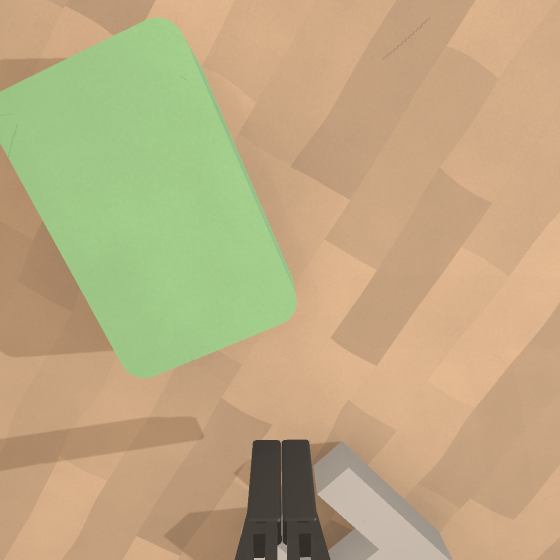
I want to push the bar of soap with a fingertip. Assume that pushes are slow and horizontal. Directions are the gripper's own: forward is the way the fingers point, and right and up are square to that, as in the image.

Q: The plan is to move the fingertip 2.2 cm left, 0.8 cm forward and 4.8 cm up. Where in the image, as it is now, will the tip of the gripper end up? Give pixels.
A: (205, 305)

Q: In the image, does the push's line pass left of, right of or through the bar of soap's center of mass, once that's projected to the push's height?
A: Through it

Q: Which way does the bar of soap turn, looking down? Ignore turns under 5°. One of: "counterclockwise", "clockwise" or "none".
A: none
